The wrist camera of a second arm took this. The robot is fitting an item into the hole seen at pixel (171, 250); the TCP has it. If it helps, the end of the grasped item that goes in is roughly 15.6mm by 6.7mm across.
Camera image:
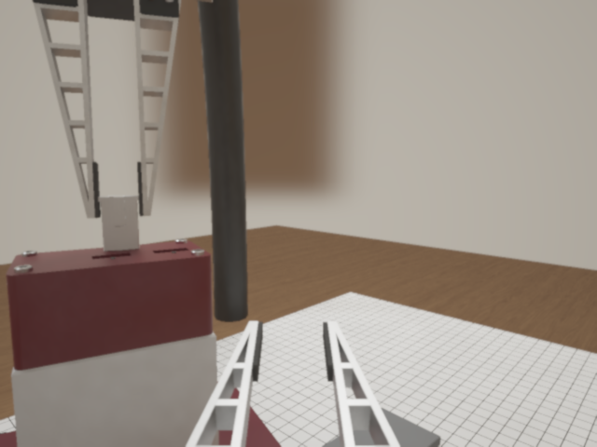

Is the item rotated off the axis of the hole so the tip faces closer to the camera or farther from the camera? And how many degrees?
2° closer
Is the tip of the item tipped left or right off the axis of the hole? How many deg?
1° right
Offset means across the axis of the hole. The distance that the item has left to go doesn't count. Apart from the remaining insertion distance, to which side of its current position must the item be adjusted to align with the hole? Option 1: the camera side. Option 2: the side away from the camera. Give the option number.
1
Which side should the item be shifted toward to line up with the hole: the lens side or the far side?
the lens side
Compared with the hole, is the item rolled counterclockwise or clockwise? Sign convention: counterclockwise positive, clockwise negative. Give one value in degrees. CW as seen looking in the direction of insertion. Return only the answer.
-9
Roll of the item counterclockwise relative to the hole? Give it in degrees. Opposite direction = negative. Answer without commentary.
-9
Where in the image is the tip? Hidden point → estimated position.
x=122, y=249
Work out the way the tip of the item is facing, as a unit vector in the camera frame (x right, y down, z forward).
[0.02, 1.00, 0.10]
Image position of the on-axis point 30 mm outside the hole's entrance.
x=168, y=186
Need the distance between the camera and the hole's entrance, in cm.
21.0 cm
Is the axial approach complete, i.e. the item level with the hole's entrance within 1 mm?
yes
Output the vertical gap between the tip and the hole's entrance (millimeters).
0.3
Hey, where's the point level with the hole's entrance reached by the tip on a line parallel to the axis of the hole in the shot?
x=122, y=250
